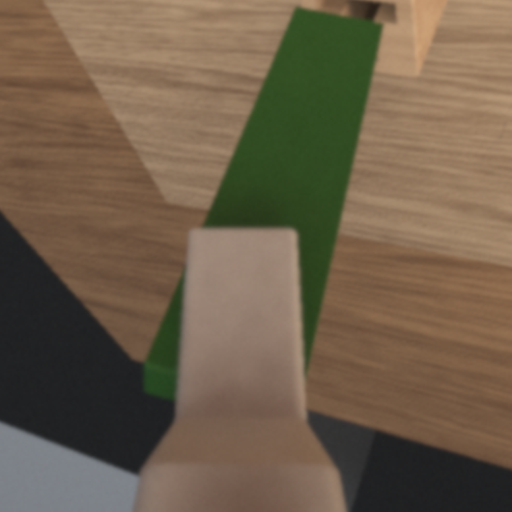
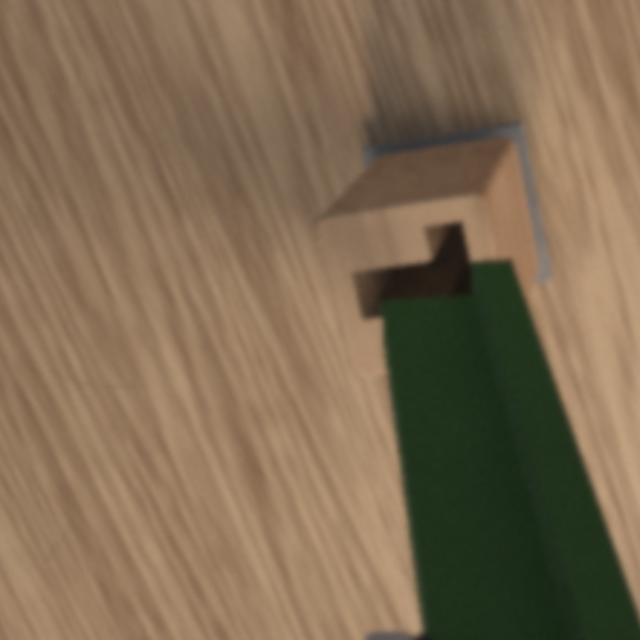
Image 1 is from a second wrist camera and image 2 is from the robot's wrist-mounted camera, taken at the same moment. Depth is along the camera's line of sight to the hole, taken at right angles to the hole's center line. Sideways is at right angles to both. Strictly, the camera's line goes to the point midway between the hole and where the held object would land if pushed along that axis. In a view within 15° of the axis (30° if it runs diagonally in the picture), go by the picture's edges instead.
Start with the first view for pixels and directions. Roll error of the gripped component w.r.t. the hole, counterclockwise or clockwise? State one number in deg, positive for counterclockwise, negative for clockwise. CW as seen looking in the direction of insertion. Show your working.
Across its tip, its midline runs from (291, 42) to (376, 60)
Matched to the hole, that would run from (291, 50) to (377, 52)
So it's rolled about 12° clockwise
=> -12

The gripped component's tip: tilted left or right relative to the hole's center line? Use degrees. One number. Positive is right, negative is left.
-5

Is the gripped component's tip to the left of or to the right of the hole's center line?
Left

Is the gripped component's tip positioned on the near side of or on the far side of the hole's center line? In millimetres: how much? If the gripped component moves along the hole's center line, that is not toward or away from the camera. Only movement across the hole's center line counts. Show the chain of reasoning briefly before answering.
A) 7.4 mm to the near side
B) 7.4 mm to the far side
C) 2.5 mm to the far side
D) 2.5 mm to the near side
The first view: tip at (333, 51), hole at (357, 29)
The second view: tip at (446, 318), hole at (415, 288)
Let g be the gap along the axis, d the offset away from the first view's camera, and s the offset to the right in the first view
s ≈ -2.9 mm
In the first view it looks 6.7 mm out along the axis: 0.74 g + 0.67 d + 0.01 s = 6.7
In the second view it looks 6.3 mm across the axis (right is positive): -0.96 d + 0.28 s = 6.3
Solving: g = 15.8 mm, d = -7.4 mm
=> A

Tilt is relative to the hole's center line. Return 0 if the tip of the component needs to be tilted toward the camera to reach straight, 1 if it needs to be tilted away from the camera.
0
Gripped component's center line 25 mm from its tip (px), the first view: (313, 116)
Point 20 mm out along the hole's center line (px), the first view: (329, 88)
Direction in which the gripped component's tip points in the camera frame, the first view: [0.25, -0.51, 0.82]
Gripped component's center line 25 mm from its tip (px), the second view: (468, 410)
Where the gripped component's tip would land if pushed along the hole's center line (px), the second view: (463, 283)
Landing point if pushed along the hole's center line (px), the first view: (356, 4)
